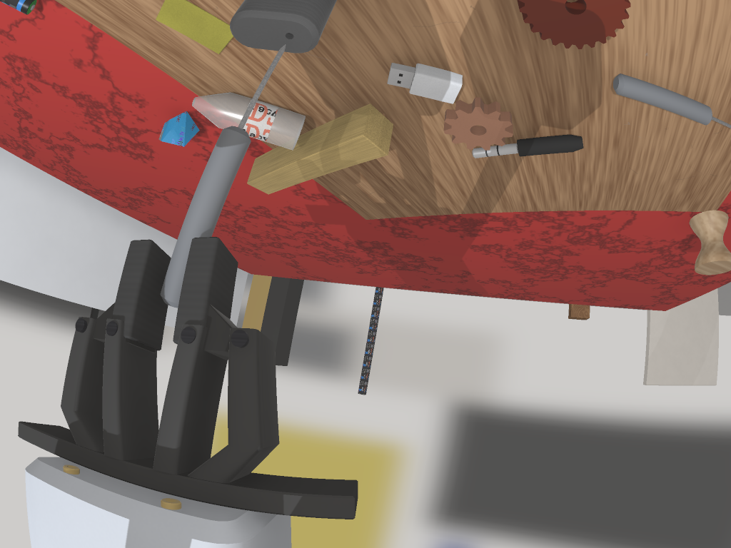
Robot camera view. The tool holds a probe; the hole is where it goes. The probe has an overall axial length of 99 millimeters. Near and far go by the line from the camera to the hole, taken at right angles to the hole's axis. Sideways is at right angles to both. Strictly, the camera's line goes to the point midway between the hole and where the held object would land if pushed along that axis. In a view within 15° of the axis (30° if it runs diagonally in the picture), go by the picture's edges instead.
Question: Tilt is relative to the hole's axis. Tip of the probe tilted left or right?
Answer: Right

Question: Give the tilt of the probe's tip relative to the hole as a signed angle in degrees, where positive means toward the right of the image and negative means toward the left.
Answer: +4°

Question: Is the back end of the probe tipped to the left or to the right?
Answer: left

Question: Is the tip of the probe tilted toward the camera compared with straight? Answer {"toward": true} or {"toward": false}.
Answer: {"toward": true}

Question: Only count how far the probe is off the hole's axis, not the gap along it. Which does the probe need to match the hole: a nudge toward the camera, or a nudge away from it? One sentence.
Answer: It needs a nudge toward the camera.

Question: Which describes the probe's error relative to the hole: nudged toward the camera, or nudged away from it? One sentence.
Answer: It's nudged away from the camera.
